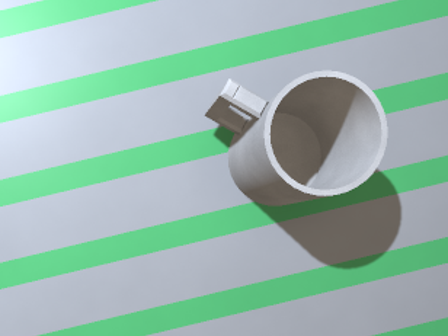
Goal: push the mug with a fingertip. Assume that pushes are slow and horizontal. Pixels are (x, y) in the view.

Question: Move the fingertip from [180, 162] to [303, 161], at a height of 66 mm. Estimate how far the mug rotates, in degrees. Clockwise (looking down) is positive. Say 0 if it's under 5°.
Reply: -27
